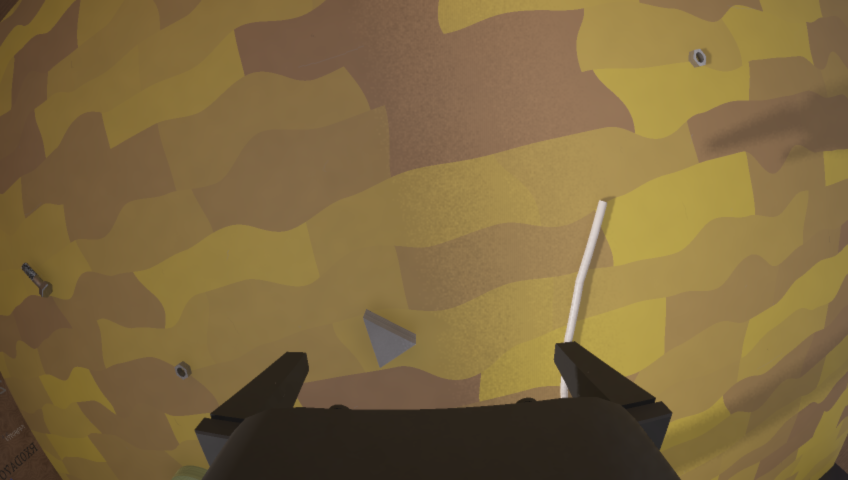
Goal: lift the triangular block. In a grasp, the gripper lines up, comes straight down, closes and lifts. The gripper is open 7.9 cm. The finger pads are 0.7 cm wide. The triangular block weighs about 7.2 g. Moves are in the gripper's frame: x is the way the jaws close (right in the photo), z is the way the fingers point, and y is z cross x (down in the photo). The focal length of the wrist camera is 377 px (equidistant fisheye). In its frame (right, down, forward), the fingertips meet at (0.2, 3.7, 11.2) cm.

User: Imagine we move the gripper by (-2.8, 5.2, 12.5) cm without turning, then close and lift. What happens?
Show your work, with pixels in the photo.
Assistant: Open fingertips: (330, 338) and (447, 335)
Their height above the table: 0.6 cm
Way in: clear.
The fingers overlap it by 1.0 cm from their tips.
Width at the pads: 2.9 cm
Once gripped, the pads press on it about 5° from head-on.
Weight: about 7.2 g
Center of mass: (387, 338), 0.5 cm horizontally from the middle of where it's gripped
The pads can hold that.
Answer: It's held firmly, and lifts cleanly.

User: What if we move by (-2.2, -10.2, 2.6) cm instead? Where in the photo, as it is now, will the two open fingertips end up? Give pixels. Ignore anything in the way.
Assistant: (252, 62) and (469, 43)

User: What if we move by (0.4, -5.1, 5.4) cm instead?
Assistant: (341, 188) and (527, 182)

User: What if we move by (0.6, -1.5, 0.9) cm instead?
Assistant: (326, 307) and (565, 297)

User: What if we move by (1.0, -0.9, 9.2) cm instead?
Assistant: (373, 262) and (518, 256)

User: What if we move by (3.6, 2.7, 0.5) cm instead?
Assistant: (424, 418) and (629, 395)

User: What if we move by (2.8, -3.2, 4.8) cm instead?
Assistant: (397, 233) and (582, 226)

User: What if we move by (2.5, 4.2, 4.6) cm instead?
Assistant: (401, 390) and (565, 378)

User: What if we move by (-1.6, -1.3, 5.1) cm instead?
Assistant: (303, 277) and (483, 271)
